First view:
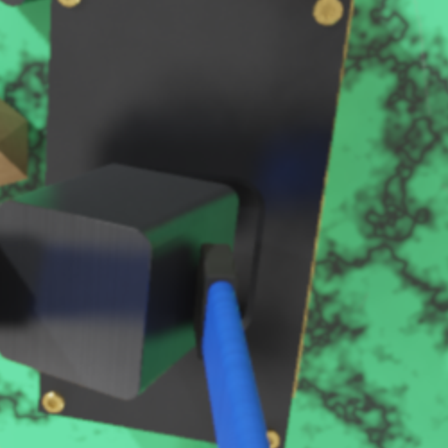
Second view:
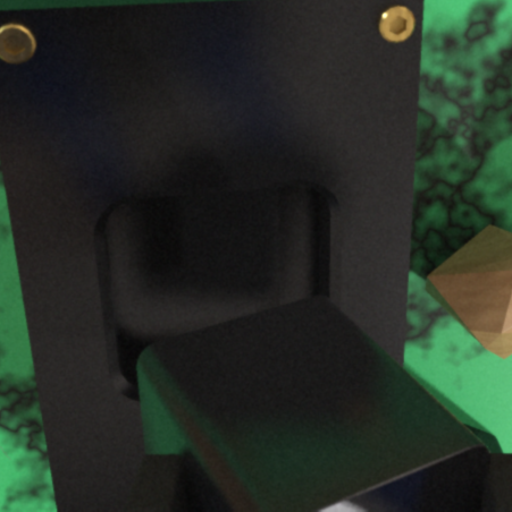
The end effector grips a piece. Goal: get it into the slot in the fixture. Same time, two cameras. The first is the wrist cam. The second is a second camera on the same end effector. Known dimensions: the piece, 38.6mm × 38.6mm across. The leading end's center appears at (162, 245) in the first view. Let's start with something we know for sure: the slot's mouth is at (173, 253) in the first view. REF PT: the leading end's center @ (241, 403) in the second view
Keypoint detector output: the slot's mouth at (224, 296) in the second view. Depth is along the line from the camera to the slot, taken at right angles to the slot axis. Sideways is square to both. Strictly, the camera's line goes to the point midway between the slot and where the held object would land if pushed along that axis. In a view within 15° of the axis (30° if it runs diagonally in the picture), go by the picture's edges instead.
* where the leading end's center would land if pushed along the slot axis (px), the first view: (175, 220)
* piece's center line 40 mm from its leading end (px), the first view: (82, 290)
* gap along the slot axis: 22.6 mm
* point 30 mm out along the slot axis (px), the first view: (155, 291)
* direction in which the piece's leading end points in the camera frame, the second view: [-0.49, -0.39, 0.78]
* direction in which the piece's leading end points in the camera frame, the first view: [0.51, -0.25, 0.82]
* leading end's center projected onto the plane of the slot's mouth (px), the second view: (226, 337)
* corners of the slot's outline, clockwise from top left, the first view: (101, 169), (261, 187), (243, 335), (93, 313)
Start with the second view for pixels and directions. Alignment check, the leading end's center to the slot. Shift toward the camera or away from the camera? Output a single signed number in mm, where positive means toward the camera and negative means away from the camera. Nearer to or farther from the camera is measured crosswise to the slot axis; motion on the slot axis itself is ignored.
+9.9
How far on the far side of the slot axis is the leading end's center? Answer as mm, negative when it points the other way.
+9.9
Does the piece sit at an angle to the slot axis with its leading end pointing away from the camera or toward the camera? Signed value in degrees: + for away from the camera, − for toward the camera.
-4
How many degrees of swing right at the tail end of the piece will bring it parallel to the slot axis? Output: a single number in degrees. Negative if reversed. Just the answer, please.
-17
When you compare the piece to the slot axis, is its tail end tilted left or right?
right
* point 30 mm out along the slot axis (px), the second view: (245, 383)
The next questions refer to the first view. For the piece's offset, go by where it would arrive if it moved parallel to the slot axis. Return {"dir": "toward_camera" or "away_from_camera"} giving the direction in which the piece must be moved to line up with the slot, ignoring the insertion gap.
{"dir": "away_from_camera"}
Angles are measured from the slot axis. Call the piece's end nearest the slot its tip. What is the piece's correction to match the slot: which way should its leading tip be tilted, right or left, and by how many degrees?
Left, 16 degrees
